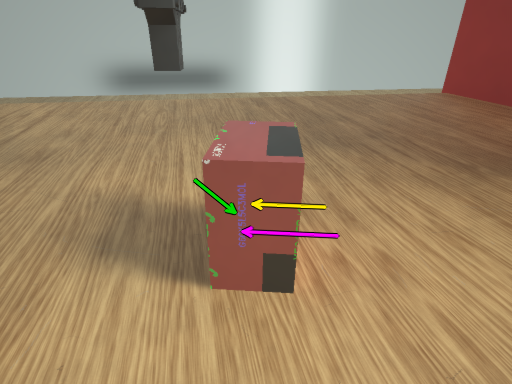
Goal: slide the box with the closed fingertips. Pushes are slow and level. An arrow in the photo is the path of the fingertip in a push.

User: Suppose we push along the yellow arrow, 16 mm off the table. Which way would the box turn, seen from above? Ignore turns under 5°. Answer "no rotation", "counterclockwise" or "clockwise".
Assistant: counterclockwise
